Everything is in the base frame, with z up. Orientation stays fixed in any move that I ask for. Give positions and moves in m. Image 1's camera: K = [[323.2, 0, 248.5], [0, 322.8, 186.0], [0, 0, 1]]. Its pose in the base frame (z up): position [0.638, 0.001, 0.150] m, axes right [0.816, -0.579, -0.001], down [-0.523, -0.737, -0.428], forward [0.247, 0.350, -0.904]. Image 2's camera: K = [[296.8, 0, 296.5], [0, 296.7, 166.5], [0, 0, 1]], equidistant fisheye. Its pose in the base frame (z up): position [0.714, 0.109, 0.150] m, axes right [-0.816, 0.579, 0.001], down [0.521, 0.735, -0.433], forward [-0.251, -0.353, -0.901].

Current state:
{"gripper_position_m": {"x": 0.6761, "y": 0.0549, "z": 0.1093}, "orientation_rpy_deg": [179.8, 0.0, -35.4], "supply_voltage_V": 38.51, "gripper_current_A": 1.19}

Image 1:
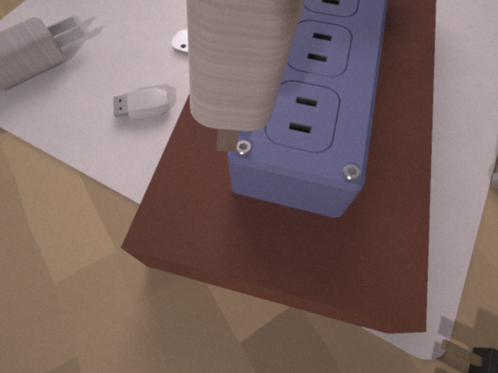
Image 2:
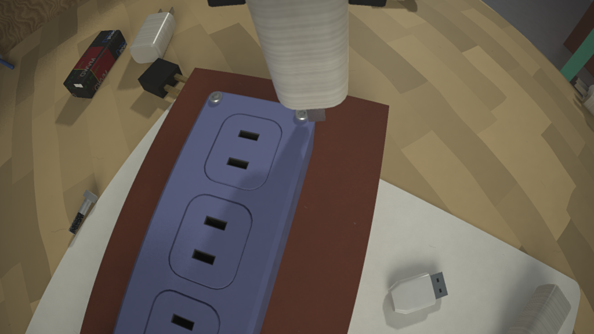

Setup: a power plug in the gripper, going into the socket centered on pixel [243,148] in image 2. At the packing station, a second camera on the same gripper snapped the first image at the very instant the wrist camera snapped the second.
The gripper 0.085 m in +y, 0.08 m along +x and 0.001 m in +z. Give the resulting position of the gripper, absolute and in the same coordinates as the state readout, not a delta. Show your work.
Now at {"x": 0.6761, "y": 0.0549, "z": 0.1093}
Move by {"x": 0.0800, "y": 0.0850, "z": 0.0010}
x: 0.6761 + 0.0800 = 0.7561
y: 0.0549 + 0.0850 = 0.1399
z: 0.1093 + 0.0010 = 0.1103
Final answer: {"x": 0.7561, "y": 0.1399, "z": 0.1103}
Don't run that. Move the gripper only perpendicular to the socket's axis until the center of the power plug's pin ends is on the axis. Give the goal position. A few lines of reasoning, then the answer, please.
Now at {"x": 0.6761, "y": 0.0549, "z": 0.1093}
Move by {"x": 0.0313, "y": -0.0044, "z": 0.0000}
x: 0.6761 + 0.0313 = 0.7074
y: 0.0549 - 0.0044 = 0.0505
z: 0.1093 + 0.0000 = 0.1093
Final answer: {"x": 0.7074, "y": 0.0505, "z": 0.1093}
